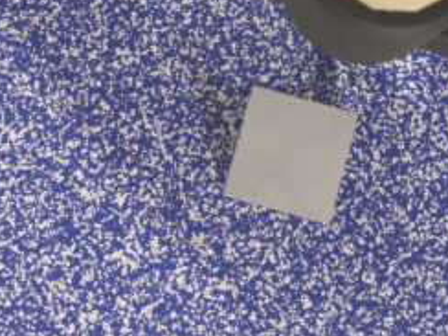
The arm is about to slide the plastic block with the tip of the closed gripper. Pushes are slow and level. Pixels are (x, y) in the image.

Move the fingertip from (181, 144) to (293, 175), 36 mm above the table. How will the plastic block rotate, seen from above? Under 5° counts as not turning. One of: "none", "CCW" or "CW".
CCW
